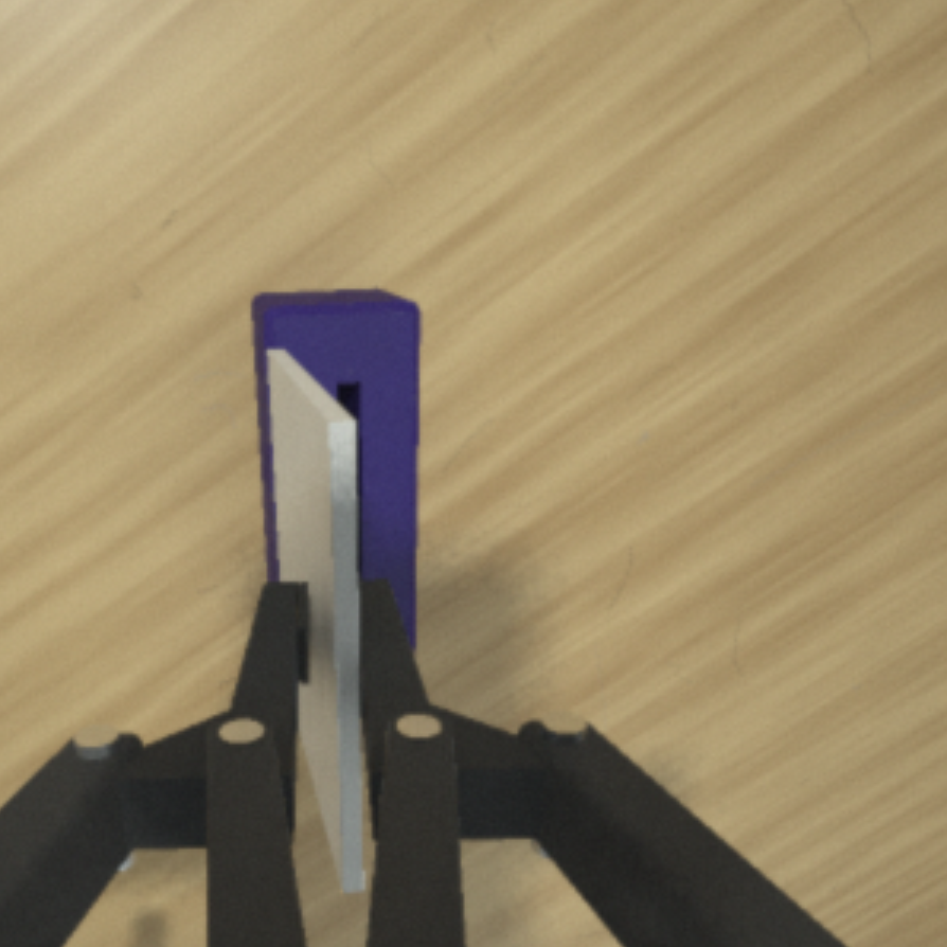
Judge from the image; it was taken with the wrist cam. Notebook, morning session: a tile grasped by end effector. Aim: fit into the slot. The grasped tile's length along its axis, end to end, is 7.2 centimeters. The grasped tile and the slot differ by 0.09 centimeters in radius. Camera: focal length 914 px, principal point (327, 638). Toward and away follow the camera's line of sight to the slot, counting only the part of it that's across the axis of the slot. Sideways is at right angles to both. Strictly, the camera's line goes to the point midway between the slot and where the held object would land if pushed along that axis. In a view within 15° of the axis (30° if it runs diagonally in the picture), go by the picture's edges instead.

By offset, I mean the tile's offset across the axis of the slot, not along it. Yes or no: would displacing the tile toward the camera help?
No
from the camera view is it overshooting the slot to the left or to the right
to the left
